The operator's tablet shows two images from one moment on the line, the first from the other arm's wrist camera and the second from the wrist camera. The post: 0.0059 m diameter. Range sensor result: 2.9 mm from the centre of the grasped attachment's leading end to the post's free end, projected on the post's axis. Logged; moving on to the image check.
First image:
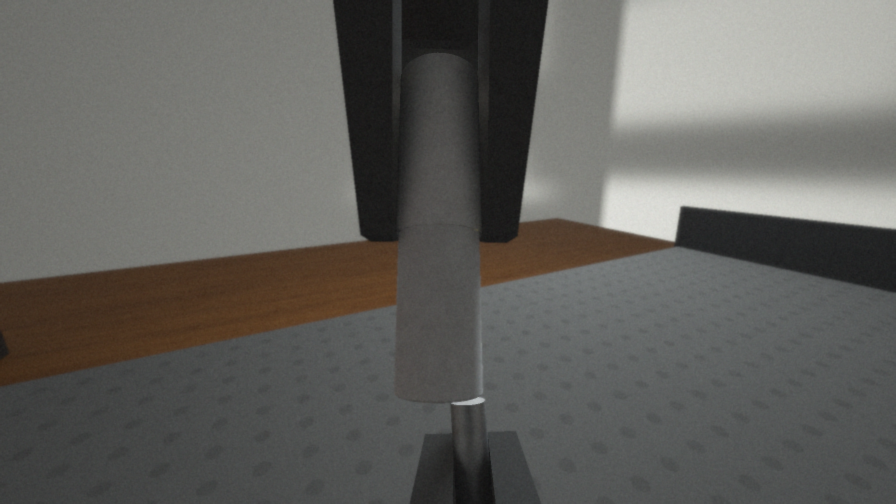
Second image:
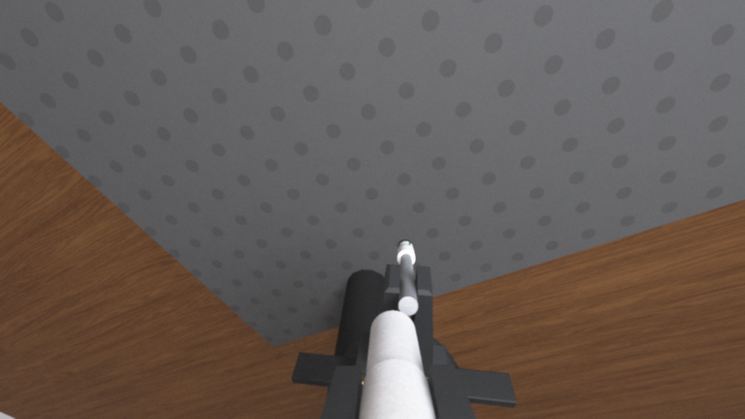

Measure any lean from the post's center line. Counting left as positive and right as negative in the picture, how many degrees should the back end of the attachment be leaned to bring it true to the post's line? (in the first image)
3°

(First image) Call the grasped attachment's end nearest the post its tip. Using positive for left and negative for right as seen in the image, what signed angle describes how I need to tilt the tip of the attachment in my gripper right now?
-3°

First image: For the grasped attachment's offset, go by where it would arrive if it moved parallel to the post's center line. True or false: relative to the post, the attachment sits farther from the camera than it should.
False

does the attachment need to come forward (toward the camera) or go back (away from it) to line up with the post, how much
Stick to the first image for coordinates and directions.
back, 7 mm
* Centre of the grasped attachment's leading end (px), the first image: (438, 393)
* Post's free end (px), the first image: (467, 400)
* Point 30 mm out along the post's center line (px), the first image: (455, 230)
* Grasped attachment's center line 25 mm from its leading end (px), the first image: (439, 233)
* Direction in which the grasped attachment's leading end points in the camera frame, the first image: [0.00, 0.98, -0.21]
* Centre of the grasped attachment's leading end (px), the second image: (392, 331)
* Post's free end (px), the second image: (408, 306)
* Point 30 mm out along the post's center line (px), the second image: (410, 368)
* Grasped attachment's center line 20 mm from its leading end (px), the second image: (394, 376)
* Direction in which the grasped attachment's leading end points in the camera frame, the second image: [0.05, -0.06, 1.00]
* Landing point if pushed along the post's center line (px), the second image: (393, 327)
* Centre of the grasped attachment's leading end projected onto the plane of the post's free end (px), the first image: (439, 413)
